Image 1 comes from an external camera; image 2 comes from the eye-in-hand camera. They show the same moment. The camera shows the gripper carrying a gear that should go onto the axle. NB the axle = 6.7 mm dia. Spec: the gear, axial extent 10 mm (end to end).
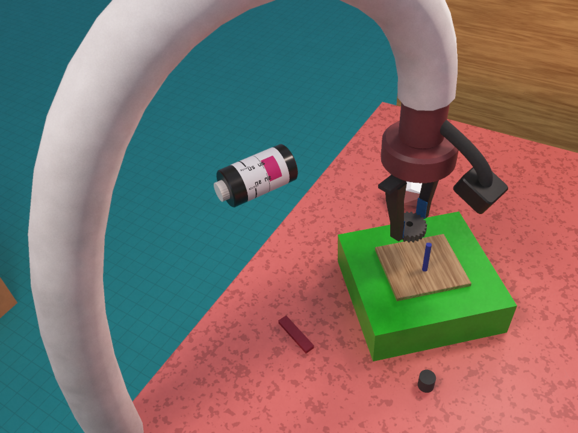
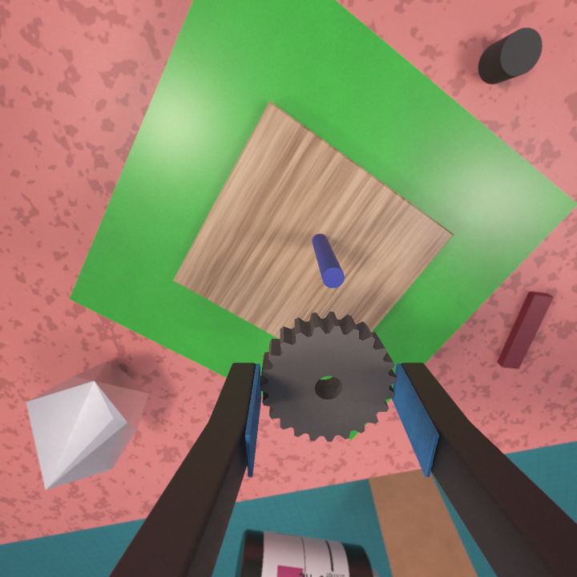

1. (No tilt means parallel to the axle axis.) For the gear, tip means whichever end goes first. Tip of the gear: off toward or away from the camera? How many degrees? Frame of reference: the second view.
Away, 3°
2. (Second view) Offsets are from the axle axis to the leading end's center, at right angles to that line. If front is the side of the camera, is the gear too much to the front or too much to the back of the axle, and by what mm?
Too much to the back, 30 mm.
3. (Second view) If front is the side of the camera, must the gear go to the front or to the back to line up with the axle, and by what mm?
To the front, 30 mm.
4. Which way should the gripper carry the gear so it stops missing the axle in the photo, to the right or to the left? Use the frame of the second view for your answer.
It should carry it to the right.
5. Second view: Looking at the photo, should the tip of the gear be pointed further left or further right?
It should be pointed further right.
